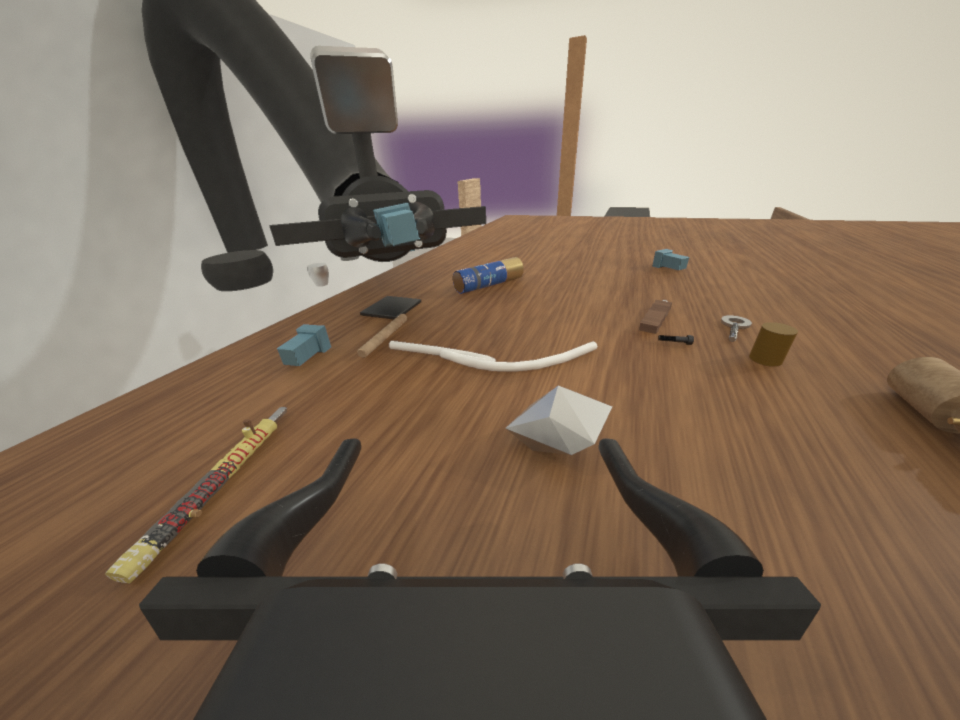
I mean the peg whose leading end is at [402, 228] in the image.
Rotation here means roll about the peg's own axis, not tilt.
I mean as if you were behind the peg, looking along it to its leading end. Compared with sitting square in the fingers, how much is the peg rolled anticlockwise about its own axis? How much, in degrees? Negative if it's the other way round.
-7
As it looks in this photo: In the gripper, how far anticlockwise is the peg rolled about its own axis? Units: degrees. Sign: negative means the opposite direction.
7
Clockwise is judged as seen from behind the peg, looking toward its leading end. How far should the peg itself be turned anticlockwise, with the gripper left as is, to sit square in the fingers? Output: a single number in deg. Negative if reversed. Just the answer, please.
7
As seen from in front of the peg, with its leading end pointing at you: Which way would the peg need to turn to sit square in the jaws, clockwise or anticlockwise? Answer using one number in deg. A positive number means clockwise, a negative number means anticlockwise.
7
